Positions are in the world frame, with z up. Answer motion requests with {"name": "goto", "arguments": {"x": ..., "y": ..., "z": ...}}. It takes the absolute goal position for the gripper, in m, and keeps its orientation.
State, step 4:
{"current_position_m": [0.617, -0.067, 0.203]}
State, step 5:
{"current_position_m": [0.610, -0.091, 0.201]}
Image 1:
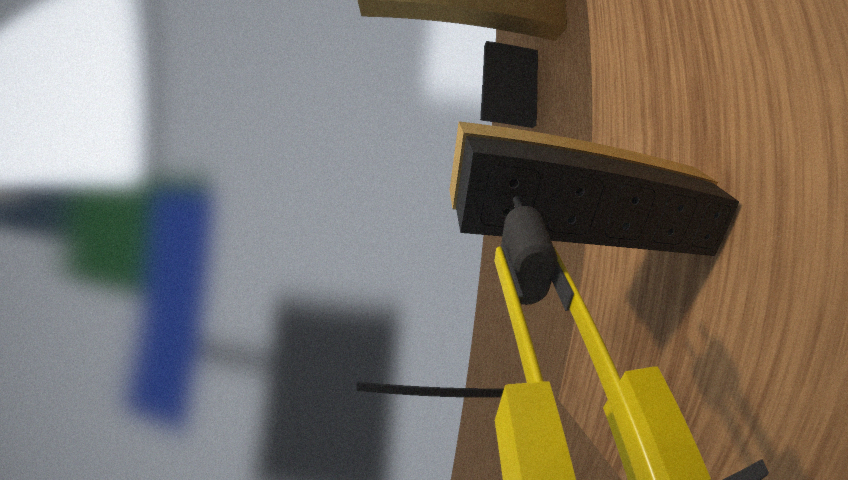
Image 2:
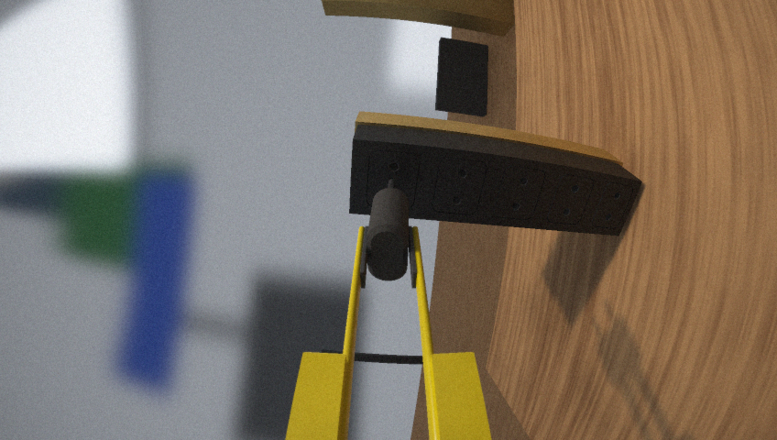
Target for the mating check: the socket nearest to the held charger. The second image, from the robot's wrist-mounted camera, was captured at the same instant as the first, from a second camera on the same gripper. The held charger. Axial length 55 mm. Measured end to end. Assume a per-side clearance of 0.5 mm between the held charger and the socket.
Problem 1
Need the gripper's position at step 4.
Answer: [0.617, -0.067, 0.203]
